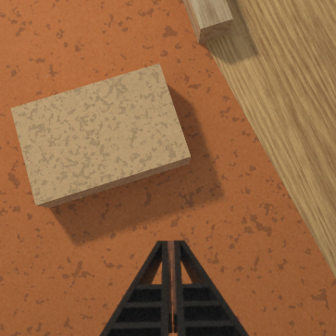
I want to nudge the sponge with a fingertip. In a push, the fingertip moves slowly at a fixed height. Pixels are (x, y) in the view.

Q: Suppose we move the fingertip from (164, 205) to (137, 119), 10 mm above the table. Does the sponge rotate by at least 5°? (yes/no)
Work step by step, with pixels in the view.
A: In the view, it goes mostly up.
The center of mass is at (103, 137).
The push's line passes right of the center of mass.
Pushing up, right of the center of mass, turns it counterclockwise.
Answer: yes
